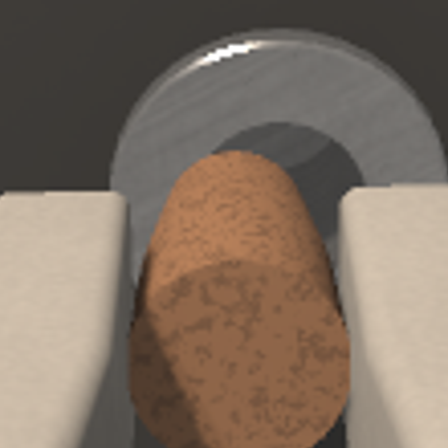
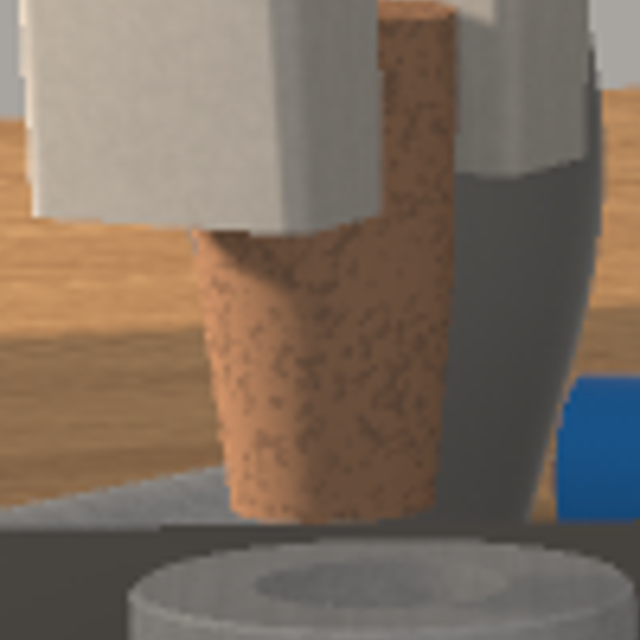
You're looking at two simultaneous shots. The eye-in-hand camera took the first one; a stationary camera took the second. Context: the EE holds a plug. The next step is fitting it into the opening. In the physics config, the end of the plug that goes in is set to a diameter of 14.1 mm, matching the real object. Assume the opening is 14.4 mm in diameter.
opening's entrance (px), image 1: (280, 205)
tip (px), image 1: (234, 217)
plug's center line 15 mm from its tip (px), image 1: (237, 294)
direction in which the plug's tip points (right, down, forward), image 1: [0.01, -0.24, 0.97]
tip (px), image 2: (333, 506)
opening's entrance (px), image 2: (382, 583)
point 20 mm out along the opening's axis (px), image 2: (377, 221)
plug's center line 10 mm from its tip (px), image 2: (327, 323)
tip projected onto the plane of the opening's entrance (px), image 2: (334, 593)
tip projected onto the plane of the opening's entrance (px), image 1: (234, 194)

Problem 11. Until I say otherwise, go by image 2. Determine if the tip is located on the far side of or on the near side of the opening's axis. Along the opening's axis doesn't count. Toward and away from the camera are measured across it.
near side

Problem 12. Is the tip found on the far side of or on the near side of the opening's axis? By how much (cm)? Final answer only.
0.28 cm to the near side

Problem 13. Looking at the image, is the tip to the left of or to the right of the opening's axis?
left

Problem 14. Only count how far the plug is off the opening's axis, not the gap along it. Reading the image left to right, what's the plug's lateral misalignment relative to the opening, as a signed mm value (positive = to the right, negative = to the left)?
-2.6 mm
